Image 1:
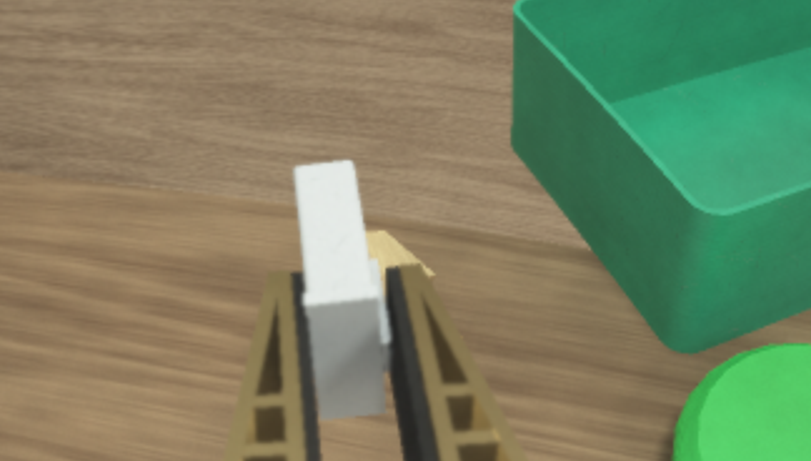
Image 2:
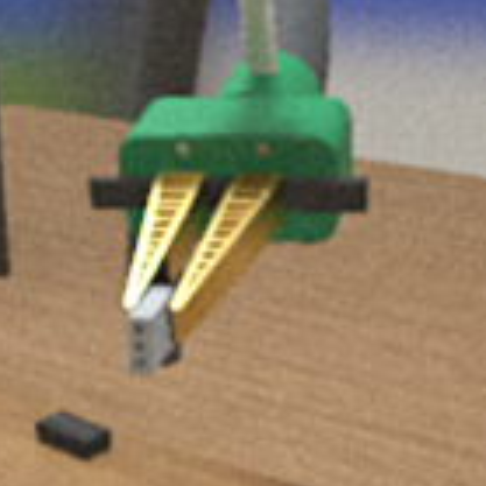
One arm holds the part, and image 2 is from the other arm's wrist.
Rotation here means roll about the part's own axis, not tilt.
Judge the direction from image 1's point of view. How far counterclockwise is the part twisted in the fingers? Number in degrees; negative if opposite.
4.1
